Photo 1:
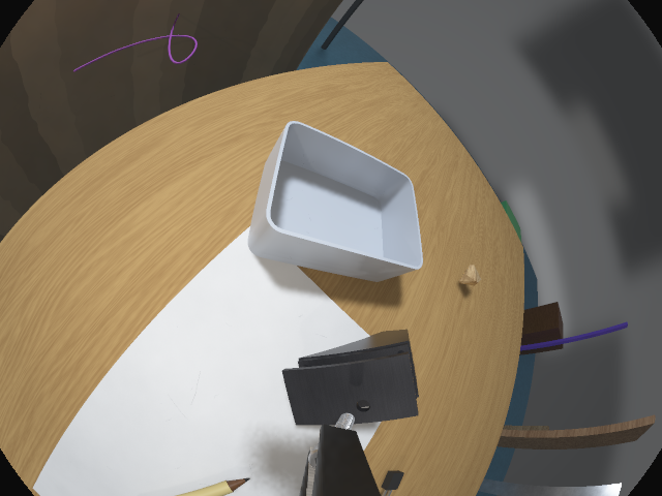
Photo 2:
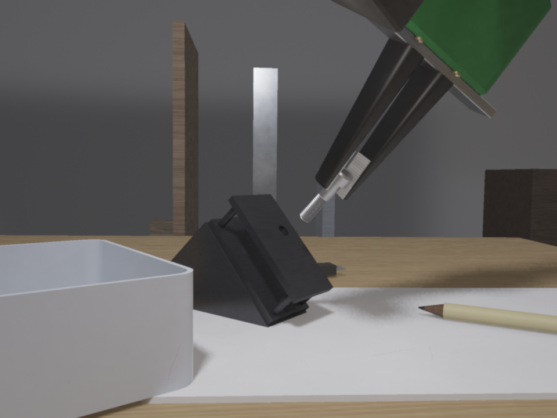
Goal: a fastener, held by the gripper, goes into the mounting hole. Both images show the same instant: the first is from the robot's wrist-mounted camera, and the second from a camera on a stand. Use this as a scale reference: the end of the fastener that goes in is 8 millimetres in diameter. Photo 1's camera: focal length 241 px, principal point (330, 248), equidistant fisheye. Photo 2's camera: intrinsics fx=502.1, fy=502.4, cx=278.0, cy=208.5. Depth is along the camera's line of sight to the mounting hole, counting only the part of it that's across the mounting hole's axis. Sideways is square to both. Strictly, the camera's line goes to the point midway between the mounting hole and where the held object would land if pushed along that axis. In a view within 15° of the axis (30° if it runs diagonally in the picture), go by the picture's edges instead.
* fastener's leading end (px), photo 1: (347, 418)
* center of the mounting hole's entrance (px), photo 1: (363, 406)
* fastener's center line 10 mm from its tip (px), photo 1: (343, 427)
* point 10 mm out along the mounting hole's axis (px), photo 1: (360, 413)
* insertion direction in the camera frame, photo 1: [0.29, 0.18, 0.94]
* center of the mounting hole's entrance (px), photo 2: (283, 230)
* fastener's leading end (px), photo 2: (304, 217)
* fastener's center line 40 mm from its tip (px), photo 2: (343, 175)
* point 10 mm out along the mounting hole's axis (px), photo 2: (293, 221)
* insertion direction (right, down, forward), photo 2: [-0.61, 0.62, 0.49]
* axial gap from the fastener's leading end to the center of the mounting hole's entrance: 20 mm
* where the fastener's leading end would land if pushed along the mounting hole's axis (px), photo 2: (285, 236)
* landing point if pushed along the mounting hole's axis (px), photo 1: (355, 403)
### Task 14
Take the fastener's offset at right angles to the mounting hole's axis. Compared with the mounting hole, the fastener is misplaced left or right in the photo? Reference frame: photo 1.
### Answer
Left
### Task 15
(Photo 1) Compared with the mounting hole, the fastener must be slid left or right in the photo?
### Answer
Right
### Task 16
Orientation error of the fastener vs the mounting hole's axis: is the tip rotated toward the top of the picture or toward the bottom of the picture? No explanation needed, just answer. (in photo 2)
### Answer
down
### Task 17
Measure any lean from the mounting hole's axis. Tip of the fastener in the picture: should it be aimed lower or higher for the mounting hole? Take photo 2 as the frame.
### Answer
higher
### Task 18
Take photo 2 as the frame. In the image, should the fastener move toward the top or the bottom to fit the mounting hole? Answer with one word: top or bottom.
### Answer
top
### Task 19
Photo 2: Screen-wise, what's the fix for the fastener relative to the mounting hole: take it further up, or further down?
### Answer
Take it further up on the screen.
